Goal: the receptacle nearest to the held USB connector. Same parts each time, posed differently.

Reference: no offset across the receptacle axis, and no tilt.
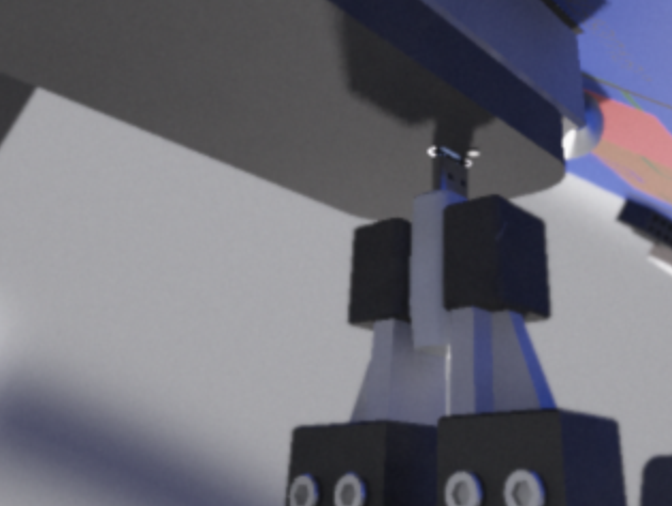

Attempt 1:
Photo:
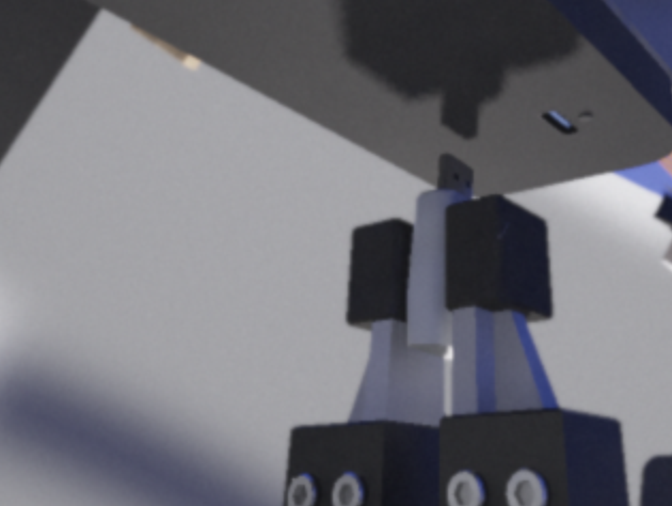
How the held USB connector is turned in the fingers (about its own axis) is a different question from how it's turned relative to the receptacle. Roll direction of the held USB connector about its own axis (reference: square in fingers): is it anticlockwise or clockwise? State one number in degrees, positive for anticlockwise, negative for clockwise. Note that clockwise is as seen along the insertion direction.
-2
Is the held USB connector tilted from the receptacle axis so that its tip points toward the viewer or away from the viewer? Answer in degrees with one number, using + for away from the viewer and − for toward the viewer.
0
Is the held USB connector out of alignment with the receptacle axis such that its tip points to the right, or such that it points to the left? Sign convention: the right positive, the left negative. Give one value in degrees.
2
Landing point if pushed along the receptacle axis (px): (457, 146)
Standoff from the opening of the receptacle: 3 mm

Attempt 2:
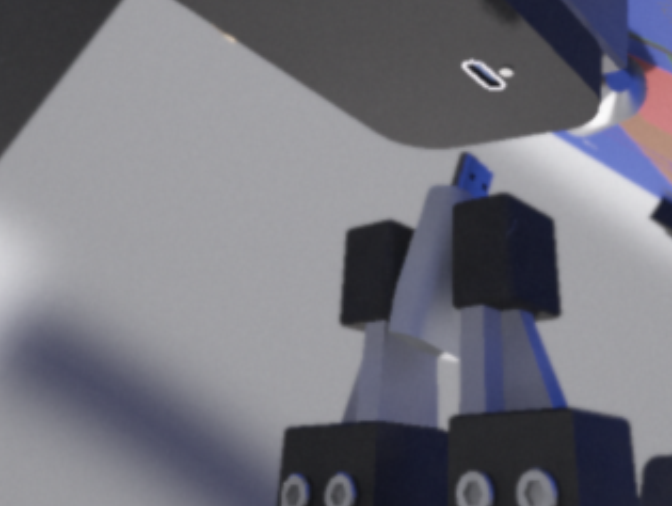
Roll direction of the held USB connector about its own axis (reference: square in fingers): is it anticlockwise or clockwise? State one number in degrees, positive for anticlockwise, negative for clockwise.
-1
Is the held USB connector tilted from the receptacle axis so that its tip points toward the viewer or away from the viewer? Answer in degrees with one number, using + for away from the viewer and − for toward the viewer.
0
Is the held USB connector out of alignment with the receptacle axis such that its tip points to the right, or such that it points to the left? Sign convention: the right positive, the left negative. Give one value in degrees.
9
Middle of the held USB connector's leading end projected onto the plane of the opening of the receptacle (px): (485, 96)
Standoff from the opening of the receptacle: 12 mm

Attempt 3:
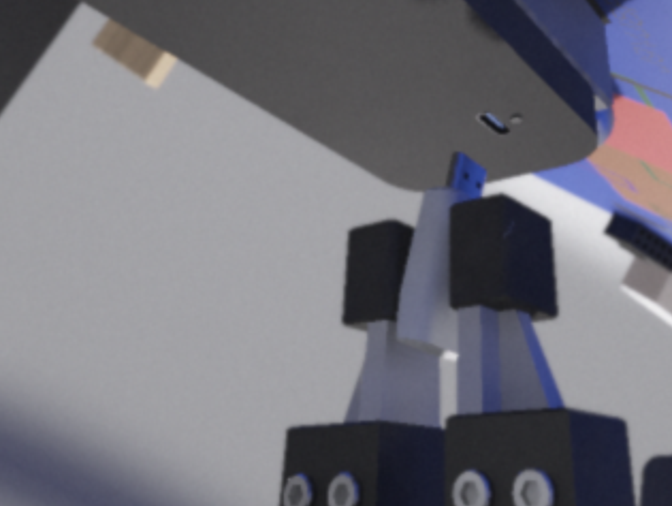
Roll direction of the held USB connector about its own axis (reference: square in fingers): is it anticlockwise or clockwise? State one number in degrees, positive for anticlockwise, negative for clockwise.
0
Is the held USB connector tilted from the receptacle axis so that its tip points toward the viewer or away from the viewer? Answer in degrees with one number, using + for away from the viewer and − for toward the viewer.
-3
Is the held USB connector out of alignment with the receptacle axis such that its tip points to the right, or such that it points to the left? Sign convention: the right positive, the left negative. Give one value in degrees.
11
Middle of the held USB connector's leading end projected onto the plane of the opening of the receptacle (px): (470, 104)
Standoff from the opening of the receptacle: 11 mm

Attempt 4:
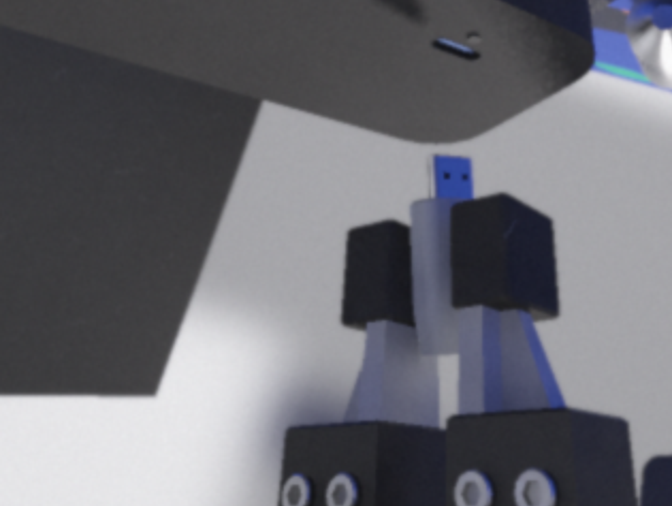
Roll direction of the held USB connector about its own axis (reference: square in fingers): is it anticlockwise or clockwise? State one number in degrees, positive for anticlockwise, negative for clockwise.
19
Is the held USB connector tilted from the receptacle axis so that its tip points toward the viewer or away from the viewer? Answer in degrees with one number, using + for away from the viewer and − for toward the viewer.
-13
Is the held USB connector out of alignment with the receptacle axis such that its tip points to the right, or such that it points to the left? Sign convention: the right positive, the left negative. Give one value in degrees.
-2
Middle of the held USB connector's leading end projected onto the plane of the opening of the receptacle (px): (449, 89)
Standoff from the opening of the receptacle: 12 mm

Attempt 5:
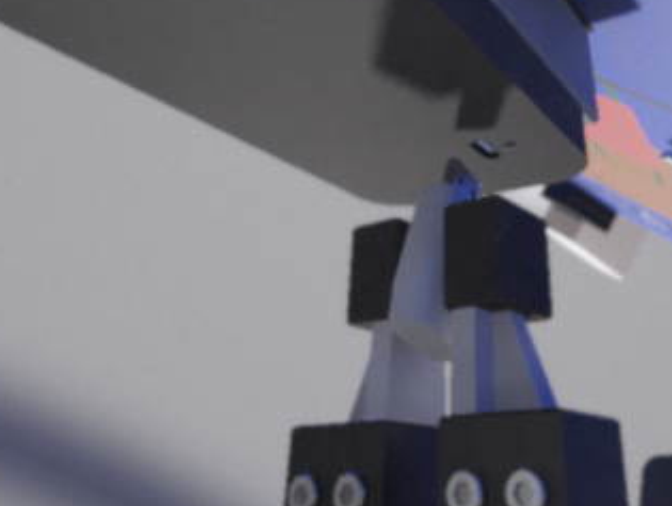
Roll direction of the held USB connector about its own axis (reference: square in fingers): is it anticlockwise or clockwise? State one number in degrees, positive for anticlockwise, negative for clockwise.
0
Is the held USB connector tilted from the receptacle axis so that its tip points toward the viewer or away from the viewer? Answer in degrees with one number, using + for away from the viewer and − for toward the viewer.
17
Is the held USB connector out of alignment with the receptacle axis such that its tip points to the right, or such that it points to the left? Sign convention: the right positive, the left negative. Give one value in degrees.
12
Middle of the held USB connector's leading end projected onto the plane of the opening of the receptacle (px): (463, 148)
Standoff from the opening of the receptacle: 4 mm

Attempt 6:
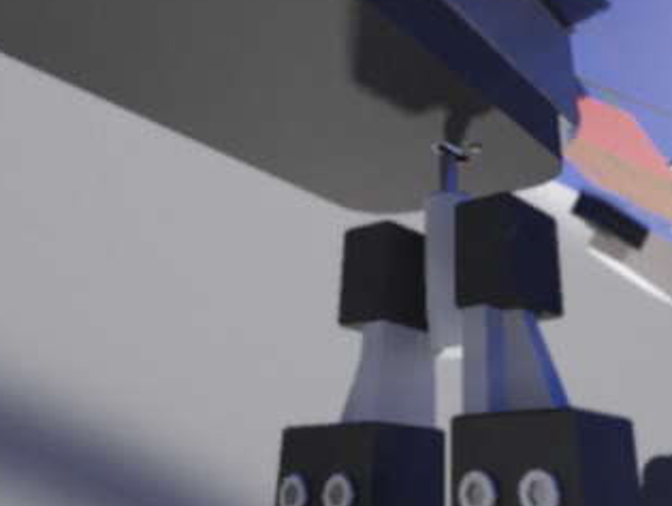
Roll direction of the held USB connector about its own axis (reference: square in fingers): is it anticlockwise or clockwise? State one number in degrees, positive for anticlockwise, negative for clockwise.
-31
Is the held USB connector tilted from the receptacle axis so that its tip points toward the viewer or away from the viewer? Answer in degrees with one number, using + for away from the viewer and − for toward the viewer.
-2
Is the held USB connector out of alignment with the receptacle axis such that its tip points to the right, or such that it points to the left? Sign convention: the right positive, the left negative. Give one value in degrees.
-1
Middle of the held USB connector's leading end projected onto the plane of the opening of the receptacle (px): (448, 149)
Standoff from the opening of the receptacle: 2 mm

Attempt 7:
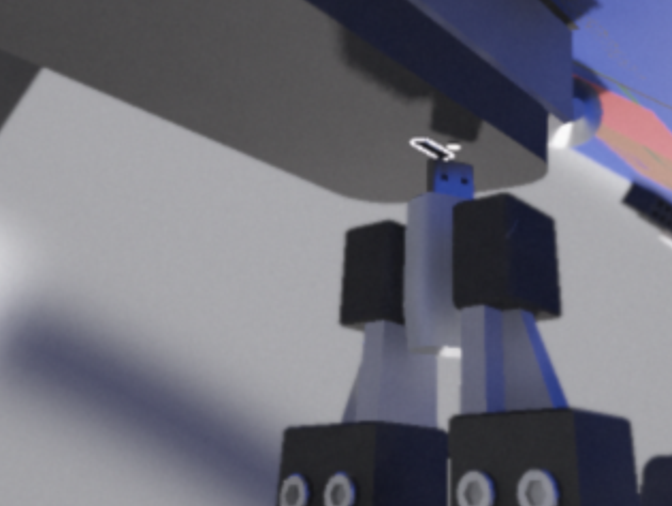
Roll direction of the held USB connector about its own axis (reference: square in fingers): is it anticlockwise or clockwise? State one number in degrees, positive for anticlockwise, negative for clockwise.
27
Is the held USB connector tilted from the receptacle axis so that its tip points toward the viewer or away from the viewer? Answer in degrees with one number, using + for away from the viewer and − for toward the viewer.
3
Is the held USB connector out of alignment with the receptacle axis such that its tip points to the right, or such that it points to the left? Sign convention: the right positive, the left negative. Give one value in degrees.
-4
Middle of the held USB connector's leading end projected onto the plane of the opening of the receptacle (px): (451, 147)
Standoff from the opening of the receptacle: 3 mm
